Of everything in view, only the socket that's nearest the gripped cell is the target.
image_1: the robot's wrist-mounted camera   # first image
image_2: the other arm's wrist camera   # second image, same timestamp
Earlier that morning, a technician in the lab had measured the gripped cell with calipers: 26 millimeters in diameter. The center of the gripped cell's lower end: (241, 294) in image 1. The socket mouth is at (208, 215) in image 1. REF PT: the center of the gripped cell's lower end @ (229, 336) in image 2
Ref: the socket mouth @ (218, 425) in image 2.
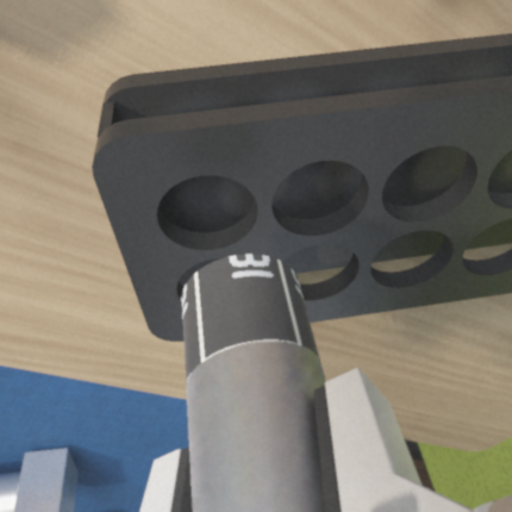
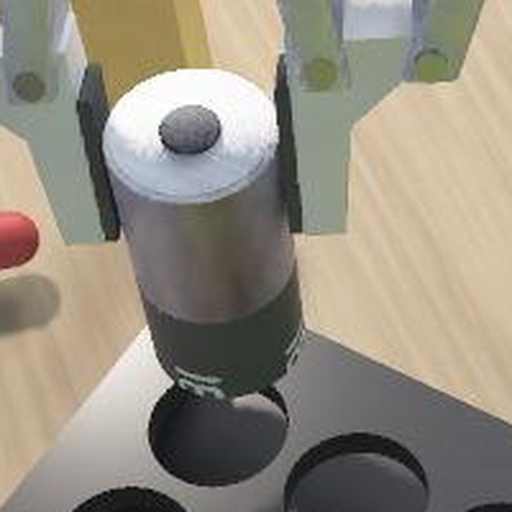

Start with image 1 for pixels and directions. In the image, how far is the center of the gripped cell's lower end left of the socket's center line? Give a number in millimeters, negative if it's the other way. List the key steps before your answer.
Tip at (241, 294), socket at (208, 215)
Gap along the axis ≈ 29.7 mm
Pushed straight in, it lands at (229, 205)
Its miss has a component of 22.0 px right
Scale that way ≈ 3.8 px/mm
Offset = 22.0 / 3.8 = 5.8 mm
Final answer: -5.8
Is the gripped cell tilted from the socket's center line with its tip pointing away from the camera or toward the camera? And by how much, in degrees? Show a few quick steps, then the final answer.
Tip at (241, 294)
30 mm back along its center line: (262, 424)
If it were straight, that would be at (259, 425)
The difference has a component of 1.0 px toward the camera
At about 2.5 px/mm, that's 1.0 / 2.5 = 0.4 mm
Its back end leans asin(0.4 / 30) = 1° that way, so its tip points away from the camera
Final answer: Away, 1 degree
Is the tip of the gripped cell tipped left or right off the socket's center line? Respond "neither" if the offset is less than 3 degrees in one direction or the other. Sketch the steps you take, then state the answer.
Tip at (241, 294)
30 mm back along its center line: (262, 424)
If it were straight, that would be at (259, 425)
The difference has a component of 3.3 px right
At about 5.62 px/mm, that's 3.3 / 5.62 = 0.6 mm
Its back end leans asin(0.6 / 30) = 1° that way, so its tip points left
Final answer: neither
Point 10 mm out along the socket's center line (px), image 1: (210, 241)
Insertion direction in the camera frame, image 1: [-0.14, -0.69, 0.71]
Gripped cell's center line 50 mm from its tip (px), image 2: (190, 132)
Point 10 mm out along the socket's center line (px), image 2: (210, 396)
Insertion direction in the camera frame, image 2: [0.07, 0.48, 0.87]
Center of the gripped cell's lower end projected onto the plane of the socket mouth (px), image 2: (250, 429)
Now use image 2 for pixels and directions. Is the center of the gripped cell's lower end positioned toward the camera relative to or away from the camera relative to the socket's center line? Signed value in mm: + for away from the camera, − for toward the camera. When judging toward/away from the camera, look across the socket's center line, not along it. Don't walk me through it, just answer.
-2.5
